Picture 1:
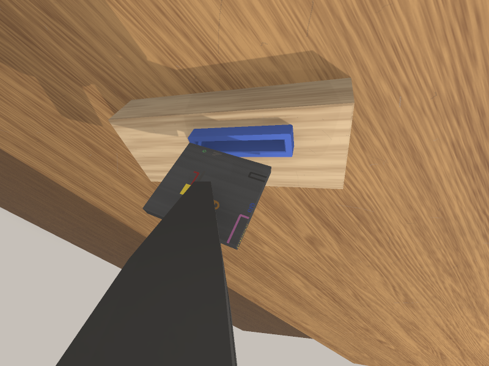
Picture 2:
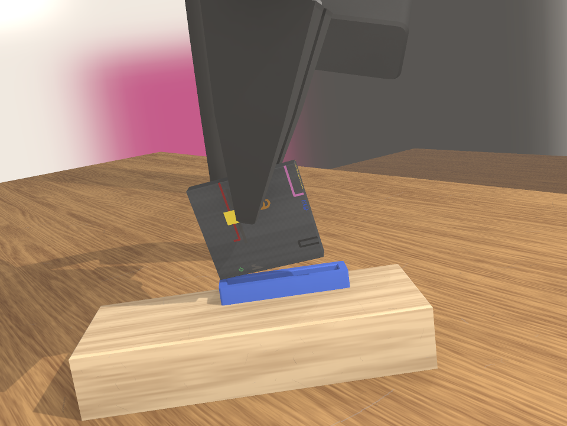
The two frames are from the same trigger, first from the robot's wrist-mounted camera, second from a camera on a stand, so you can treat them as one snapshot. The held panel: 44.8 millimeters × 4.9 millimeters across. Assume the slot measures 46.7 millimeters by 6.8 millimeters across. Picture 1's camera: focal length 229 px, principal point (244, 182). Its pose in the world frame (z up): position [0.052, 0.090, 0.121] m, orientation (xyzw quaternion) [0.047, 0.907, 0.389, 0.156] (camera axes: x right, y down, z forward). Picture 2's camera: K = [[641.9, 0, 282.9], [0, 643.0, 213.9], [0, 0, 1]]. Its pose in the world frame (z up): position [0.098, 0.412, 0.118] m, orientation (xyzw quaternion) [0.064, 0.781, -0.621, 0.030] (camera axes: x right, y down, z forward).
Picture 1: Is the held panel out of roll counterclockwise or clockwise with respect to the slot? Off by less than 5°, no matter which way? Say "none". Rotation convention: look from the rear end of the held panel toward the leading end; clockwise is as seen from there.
clockwise

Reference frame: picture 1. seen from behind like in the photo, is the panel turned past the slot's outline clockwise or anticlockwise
clockwise

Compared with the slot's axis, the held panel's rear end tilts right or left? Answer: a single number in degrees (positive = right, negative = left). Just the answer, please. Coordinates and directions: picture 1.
-5

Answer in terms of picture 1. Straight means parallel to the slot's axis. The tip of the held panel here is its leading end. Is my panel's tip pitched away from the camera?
No.

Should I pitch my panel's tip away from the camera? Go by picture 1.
Yes.

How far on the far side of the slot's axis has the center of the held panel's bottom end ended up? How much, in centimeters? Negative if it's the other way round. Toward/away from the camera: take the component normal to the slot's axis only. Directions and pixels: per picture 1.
0.4

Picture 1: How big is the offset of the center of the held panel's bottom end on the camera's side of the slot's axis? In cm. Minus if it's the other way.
-0.4

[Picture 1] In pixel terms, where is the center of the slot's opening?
(238, 146)

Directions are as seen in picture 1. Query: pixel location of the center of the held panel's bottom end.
(229, 156)

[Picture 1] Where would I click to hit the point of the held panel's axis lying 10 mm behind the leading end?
(220, 171)

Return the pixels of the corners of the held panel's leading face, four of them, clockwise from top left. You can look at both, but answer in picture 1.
(189, 142), (271, 166), (271, 172), (192, 148)

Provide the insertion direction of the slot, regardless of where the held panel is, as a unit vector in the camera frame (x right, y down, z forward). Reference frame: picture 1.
[0.25, -0.72, 0.65]

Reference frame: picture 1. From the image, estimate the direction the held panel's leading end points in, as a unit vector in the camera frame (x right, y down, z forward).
[0.39, -0.79, 0.48]

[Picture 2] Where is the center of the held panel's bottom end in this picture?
(271, 266)

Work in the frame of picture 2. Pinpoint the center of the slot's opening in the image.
(282, 274)

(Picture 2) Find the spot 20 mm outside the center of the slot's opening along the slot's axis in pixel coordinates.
(276, 228)

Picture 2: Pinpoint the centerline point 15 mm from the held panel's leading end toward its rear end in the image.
(260, 234)

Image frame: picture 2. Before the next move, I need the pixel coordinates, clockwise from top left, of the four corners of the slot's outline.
(227, 279), (336, 264), (339, 268), (227, 284)

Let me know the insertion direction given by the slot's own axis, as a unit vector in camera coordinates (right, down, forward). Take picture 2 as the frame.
[0.13, 0.97, 0.23]

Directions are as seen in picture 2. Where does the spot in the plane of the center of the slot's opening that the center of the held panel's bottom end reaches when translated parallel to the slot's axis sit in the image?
(273, 277)

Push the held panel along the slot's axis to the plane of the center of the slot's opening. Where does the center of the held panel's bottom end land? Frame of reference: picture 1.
(231, 150)
